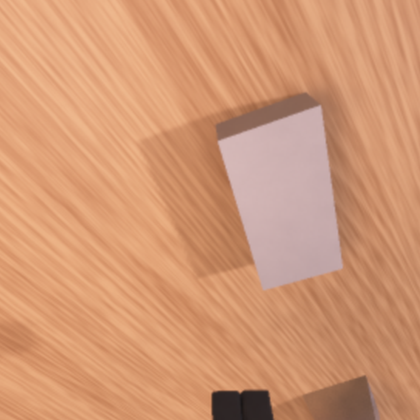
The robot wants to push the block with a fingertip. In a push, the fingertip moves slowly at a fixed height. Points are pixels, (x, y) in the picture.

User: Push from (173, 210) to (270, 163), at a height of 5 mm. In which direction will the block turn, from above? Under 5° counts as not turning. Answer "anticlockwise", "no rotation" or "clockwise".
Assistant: clockwise
